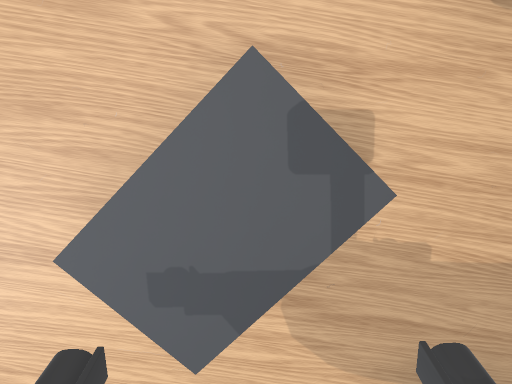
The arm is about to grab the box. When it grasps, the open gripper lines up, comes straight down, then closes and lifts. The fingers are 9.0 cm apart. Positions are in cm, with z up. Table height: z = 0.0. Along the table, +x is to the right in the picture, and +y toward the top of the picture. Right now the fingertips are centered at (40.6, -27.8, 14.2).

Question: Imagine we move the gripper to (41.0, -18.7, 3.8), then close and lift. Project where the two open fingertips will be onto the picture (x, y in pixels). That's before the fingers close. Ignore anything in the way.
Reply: (171, 50) and (362, 46)

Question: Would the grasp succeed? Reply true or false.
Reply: false
